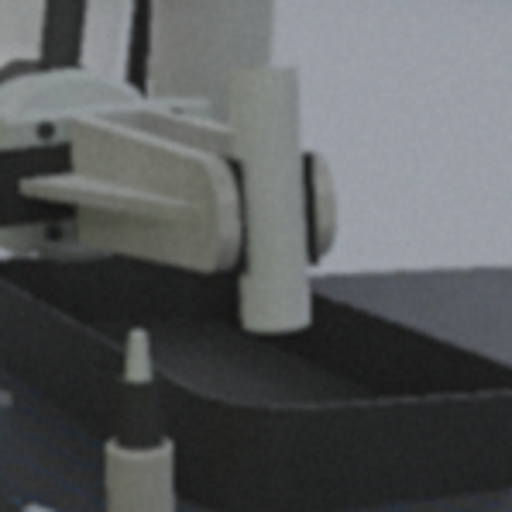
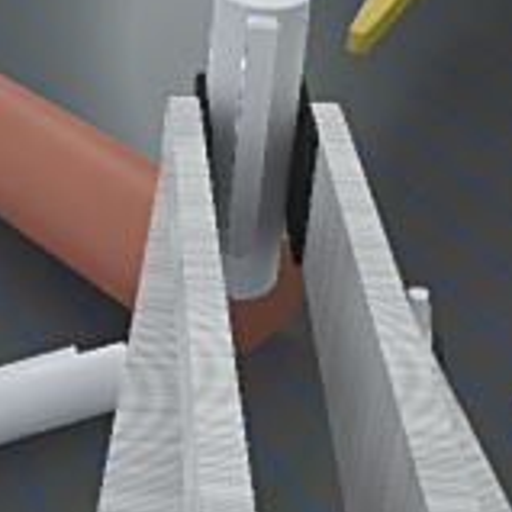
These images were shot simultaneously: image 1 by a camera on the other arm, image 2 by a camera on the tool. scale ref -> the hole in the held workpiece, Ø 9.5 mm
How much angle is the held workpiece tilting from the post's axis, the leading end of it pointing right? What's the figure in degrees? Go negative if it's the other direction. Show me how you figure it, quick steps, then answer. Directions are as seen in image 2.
Leading end at (233, 272)
30 mm back along its center line: (253, 85)
If it were straight, that would be at (236, 77)
The difference has a component of 18.2 px right
At about 7.89 px/mm, that's 18.2 / 7.89 = 2.3 mm
Its back end leans asin(2.3 / 30) = 4° that way, so its leading end points left
Final answer: -4
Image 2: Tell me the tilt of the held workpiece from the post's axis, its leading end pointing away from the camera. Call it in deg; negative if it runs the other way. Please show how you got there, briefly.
Leading end at (233, 272)
30 mm back along its center line: (253, 85)
If it were straight, that would be at (236, 77)
The difference has a component of 6.0 px toward the camera
At about 3.65 px/mm, that's 6.0 / 3.65 = 1.6 mm
Its back end leans asin(1.6 / 30) = 3° that way, so its leading end points away from the camera
Final answer: 3
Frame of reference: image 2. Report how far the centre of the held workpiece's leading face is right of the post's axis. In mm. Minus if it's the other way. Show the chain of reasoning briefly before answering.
Leading end at (233, 272), post at (418, 293)
Gap along the axis ≈ 0.7 mm
Pushed straight on, it lands at (233, 276)
Its miss has a component of 185.5 px left
Scale that way ≈ 7.61 px/mm
Offset = 185.5 / 7.61 = 24.4 mm
Final answer: -24.4
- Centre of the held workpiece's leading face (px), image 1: (276, 324)
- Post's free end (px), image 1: (138, 333)
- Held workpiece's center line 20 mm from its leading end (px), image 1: (270, 210)
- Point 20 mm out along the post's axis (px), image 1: (138, 216)
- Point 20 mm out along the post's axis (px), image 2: (427, 163)
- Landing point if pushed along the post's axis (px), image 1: (276, 328)
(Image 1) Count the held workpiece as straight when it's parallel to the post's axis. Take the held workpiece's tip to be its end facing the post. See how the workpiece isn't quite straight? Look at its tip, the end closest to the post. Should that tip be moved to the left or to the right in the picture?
Left
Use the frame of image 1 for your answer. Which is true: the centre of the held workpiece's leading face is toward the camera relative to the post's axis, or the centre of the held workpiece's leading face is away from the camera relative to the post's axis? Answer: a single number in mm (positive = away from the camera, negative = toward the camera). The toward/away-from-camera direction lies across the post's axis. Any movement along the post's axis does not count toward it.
4.1
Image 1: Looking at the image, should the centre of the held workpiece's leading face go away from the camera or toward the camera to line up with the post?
Toward
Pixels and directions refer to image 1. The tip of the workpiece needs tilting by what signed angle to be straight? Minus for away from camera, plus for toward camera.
-2°
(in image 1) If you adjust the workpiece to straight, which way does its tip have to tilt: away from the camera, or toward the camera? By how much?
Away from the camera, 2 degrees
